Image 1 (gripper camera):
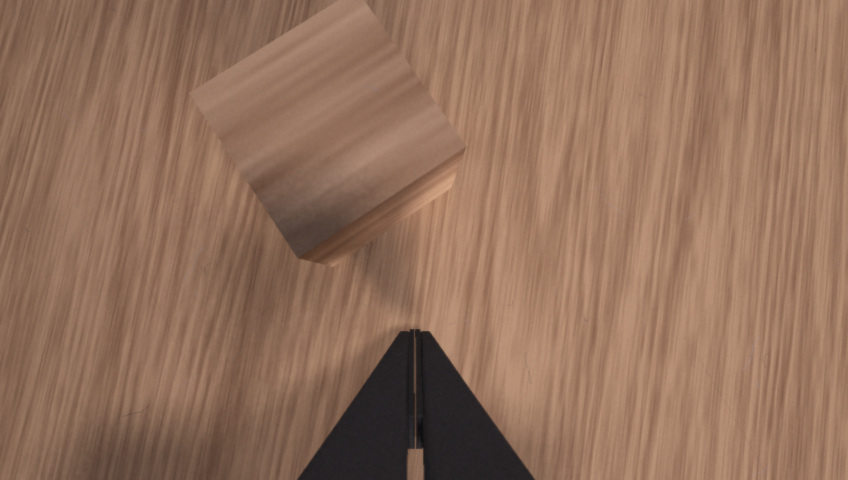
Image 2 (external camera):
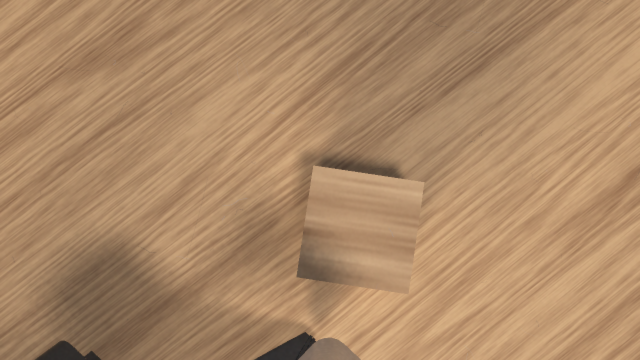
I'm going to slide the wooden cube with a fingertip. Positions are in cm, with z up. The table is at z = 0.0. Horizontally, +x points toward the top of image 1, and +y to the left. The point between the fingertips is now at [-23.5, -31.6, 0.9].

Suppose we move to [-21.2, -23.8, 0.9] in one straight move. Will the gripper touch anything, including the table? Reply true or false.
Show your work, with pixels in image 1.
Path of the gripper's tip: [414, 342] to [153, 266]
Height above the table: 0.9 cm to 0.9 cm
Nothing is in the way.
Answer: false
